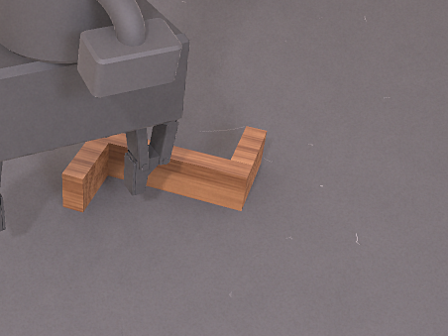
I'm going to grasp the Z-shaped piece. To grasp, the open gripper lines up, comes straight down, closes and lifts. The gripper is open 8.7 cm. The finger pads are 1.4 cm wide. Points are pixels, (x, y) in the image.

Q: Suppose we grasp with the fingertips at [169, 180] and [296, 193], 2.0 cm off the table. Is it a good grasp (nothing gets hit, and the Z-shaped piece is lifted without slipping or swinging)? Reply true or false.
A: false
